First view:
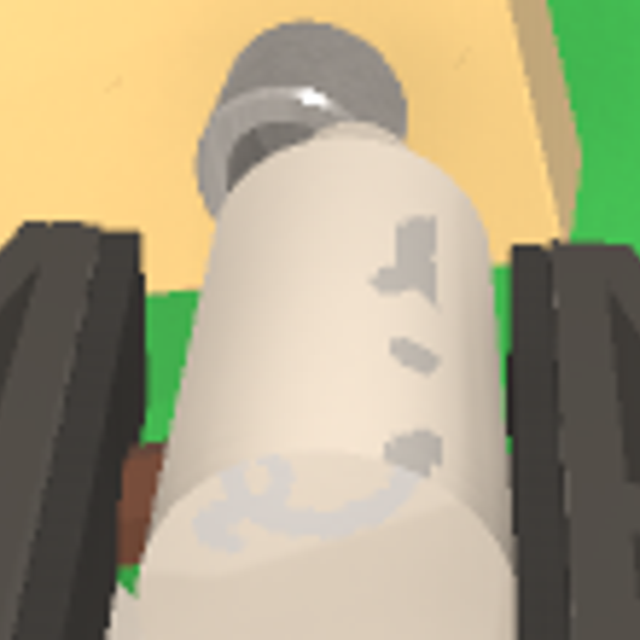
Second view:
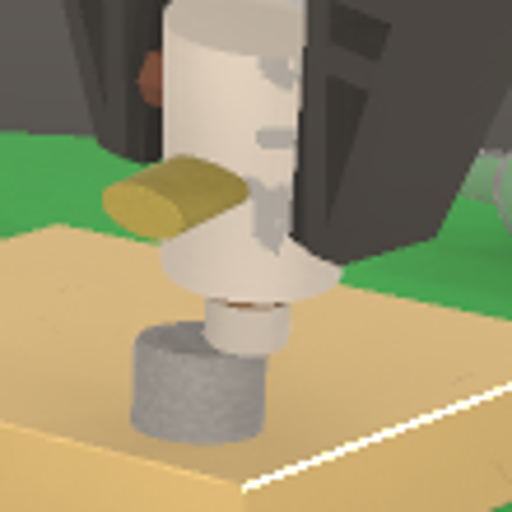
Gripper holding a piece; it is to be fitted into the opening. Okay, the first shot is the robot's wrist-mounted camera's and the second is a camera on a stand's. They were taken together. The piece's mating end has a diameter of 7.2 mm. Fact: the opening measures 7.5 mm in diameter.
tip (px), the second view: (246, 338)
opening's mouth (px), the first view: (289, 182)
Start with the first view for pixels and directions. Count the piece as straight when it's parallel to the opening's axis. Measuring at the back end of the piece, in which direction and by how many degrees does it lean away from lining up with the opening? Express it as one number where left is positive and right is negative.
-9°
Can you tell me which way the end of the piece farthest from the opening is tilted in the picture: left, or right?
Right
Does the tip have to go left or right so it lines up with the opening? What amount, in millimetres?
left, 3 mm
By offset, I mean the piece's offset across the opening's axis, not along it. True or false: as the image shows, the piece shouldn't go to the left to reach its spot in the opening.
False
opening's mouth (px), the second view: (200, 338)
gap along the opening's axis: 1 mm
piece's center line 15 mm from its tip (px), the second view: (257, 175)
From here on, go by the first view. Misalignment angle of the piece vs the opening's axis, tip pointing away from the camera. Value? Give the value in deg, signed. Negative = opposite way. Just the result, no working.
-3
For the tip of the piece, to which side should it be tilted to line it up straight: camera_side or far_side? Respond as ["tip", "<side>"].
["tip", "far_side"]
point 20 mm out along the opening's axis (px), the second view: (210, 109)
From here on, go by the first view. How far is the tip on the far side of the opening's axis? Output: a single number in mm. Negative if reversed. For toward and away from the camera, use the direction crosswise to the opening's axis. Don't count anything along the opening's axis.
-3
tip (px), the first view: (356, 174)
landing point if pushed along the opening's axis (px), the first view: (358, 166)
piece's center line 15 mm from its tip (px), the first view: (343, 374)
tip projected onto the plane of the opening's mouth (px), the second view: (245, 346)
